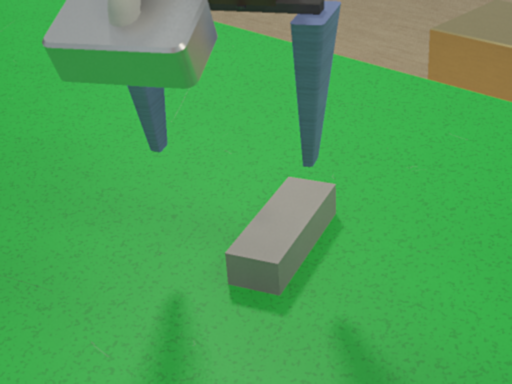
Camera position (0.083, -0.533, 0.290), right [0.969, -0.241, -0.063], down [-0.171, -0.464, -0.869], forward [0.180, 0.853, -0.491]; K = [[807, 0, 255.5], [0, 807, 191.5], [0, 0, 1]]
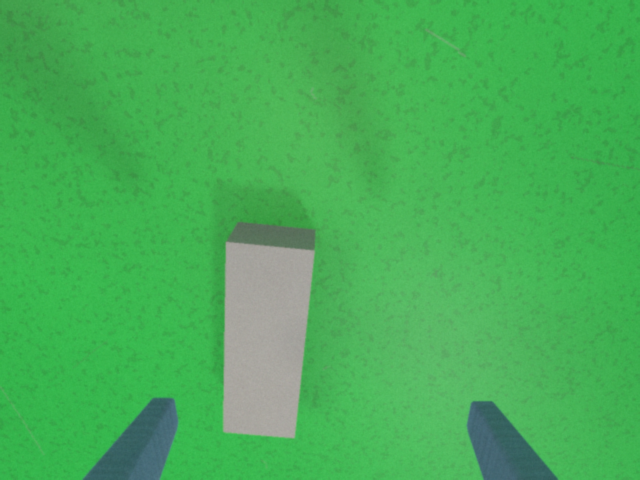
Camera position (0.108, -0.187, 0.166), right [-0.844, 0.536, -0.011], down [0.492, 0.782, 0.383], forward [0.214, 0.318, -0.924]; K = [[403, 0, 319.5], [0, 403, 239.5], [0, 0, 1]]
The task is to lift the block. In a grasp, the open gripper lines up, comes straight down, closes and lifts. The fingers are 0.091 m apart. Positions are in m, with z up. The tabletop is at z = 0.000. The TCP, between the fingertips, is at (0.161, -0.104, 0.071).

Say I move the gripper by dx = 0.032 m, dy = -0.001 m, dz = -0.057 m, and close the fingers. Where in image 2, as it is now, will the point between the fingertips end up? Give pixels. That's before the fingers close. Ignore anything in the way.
(262, 343)

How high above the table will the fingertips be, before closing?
0.015 m

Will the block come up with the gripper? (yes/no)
yes

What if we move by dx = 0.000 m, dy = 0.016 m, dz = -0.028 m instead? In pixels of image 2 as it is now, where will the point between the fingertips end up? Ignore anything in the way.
(344, 382)

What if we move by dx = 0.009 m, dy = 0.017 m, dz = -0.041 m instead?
(326, 371)
